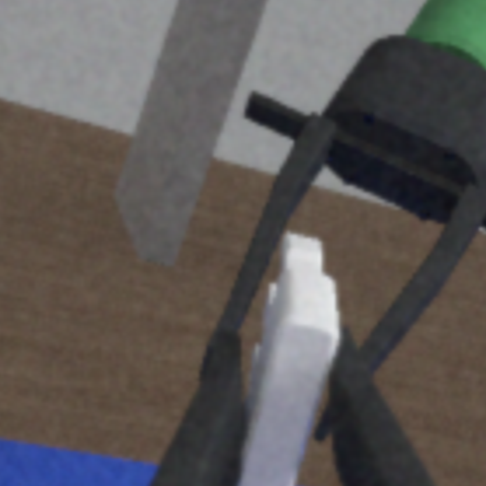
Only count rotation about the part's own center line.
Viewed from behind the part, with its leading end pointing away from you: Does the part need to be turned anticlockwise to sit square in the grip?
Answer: yes
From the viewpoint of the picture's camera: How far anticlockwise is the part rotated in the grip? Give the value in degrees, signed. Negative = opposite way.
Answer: -16
